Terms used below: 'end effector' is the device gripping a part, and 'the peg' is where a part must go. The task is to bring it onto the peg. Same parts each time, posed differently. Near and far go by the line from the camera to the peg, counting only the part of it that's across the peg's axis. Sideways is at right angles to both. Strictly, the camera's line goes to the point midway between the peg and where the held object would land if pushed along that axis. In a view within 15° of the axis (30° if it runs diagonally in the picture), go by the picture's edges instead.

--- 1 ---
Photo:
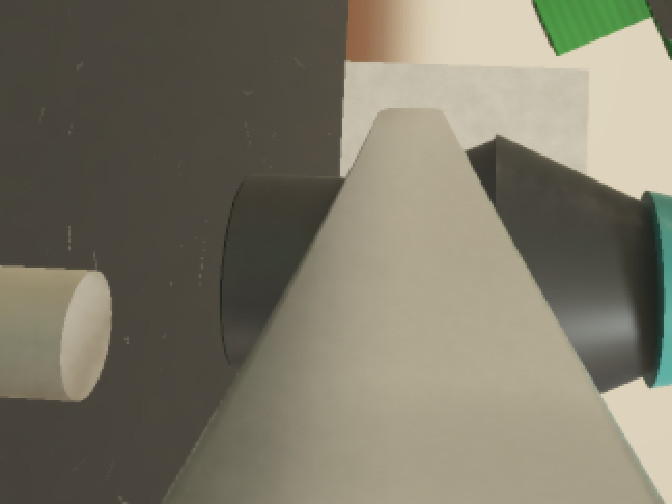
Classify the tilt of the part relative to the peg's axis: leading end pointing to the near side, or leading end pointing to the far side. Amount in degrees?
0°

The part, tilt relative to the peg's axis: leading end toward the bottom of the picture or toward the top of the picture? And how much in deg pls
0°

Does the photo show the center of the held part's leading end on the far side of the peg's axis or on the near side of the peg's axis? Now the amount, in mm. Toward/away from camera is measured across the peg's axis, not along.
6.1 mm to the near side
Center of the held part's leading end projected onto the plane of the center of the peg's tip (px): (76, 262)

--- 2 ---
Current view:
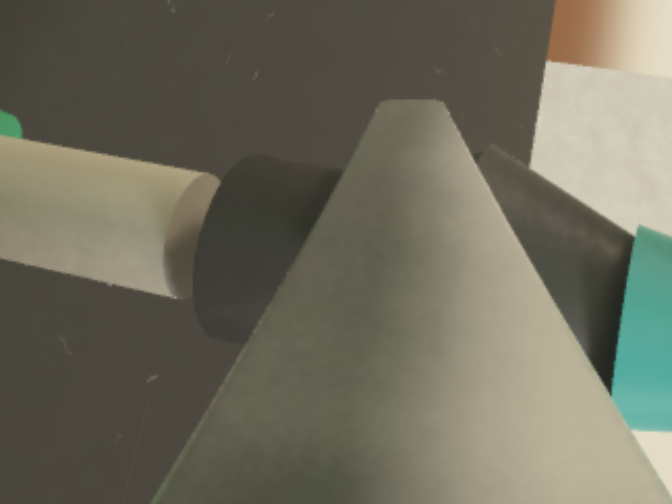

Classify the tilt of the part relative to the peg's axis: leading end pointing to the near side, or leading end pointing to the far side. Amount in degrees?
0°

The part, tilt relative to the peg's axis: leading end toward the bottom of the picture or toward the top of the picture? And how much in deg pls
0°

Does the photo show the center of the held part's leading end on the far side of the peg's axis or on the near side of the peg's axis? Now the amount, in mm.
0.0 mm
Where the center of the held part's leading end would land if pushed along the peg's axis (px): (196, 236)

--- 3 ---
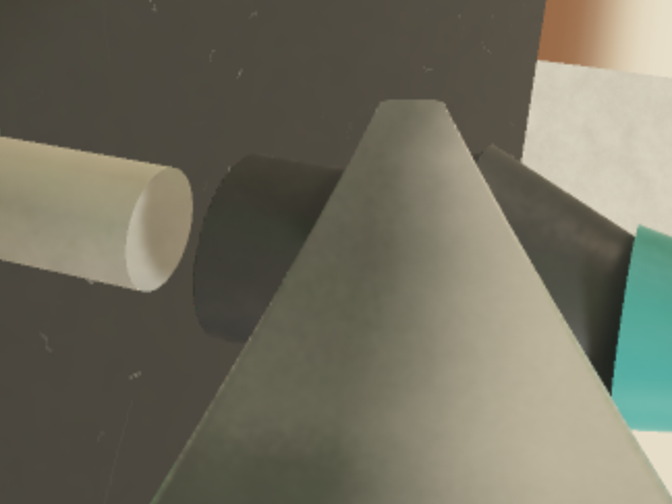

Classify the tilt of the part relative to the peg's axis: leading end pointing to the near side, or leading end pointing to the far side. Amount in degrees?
0°

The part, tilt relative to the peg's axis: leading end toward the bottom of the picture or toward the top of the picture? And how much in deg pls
0°

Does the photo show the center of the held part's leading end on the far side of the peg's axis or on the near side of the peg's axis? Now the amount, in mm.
0.0 mm
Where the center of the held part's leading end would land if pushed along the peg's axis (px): (161, 229)

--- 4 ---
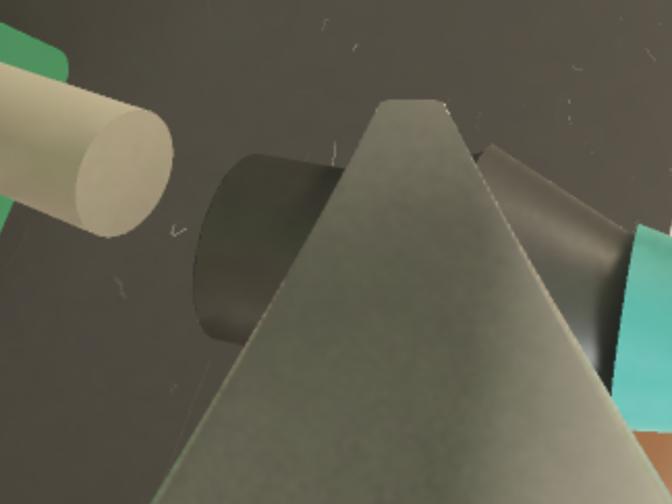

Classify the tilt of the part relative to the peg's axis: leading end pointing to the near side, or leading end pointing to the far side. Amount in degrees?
9° to the near side

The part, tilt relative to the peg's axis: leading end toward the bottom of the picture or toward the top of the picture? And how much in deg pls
8° down

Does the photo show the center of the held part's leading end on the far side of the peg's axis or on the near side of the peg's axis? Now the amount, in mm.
10.5 mm to the far side
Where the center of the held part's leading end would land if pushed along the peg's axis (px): (170, 217)

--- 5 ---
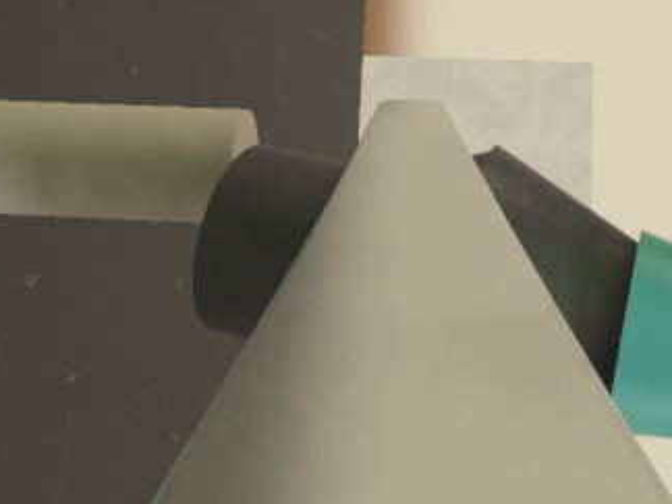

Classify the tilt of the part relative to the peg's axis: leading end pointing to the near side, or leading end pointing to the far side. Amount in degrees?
10° to the far side

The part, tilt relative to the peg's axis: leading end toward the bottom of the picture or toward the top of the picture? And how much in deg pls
10° up

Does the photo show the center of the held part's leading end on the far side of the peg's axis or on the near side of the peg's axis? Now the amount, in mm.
11.9 mm to the near side
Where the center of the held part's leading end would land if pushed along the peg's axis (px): (215, 234)

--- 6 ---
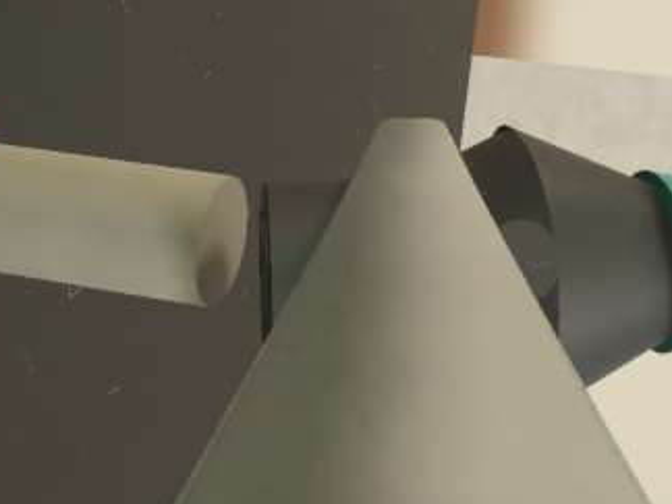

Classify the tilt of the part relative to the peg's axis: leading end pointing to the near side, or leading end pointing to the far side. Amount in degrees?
21° to the near side

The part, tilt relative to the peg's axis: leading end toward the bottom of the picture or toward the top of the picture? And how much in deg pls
12° down

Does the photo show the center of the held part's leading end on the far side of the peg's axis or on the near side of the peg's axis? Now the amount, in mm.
4.6 mm to the near side
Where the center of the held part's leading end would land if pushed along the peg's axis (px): (201, 273)

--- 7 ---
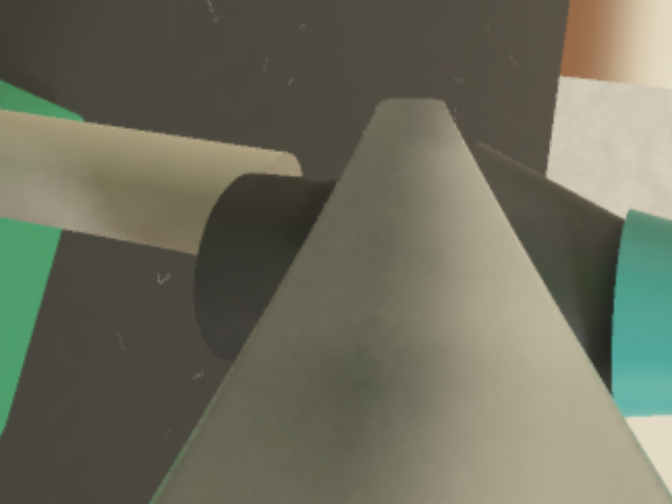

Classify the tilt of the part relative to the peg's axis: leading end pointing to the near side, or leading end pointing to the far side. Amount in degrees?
3° to the far side

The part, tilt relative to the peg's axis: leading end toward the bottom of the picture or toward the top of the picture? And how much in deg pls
4° down

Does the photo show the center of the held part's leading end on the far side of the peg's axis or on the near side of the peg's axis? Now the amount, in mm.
9.9 mm to the near side
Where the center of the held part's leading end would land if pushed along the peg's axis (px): (234, 263)

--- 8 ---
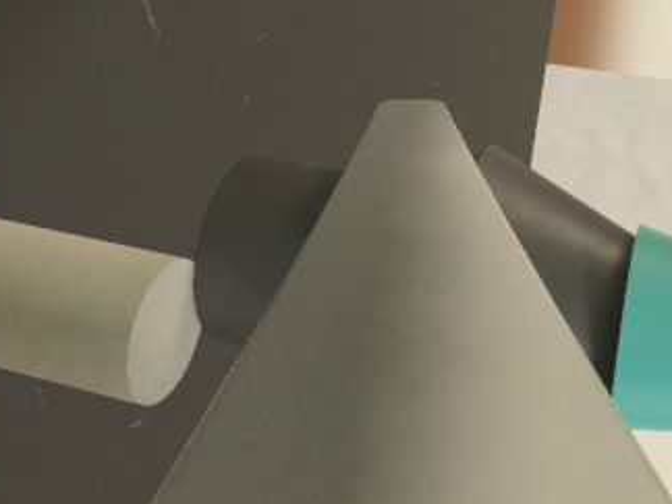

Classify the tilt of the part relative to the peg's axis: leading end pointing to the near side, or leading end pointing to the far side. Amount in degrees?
0°

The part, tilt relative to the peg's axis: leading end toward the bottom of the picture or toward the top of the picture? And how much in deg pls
0°

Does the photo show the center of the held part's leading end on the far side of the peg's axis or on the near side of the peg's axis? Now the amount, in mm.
11.4 mm to the far side
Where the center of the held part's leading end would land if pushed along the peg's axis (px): (237, 244)
